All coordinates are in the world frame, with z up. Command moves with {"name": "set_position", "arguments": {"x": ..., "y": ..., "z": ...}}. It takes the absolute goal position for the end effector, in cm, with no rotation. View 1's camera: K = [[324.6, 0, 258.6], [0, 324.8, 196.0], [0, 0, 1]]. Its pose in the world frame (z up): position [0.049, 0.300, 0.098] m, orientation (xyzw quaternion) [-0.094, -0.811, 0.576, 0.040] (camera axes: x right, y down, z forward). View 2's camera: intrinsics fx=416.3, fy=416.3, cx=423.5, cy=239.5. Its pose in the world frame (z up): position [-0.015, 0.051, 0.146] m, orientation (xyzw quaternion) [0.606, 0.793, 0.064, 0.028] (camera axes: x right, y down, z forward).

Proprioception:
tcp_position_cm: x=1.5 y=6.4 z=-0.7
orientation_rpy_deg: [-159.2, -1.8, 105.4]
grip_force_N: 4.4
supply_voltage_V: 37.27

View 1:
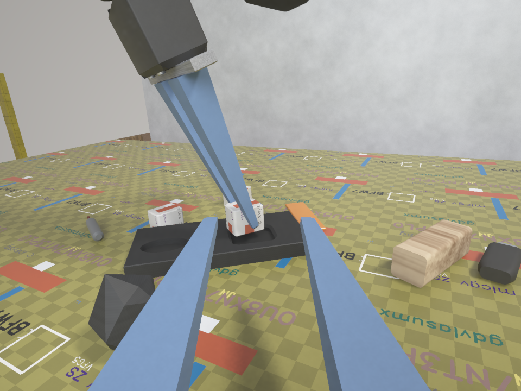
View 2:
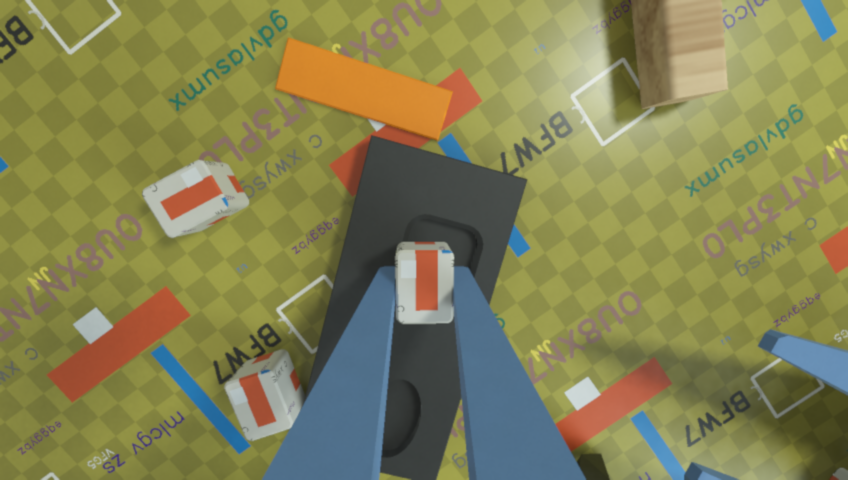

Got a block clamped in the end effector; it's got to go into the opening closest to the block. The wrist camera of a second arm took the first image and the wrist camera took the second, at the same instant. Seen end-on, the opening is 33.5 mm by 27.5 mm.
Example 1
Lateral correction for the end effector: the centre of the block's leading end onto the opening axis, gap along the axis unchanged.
{"name": "set_position", "arguments": {"x": 1.1, "y": 6.9, "z": -0.7}}
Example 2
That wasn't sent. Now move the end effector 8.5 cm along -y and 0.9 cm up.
{"name": "set_position", "arguments": {"x": 1.5, "y": -2.1, "z": 0.2}}
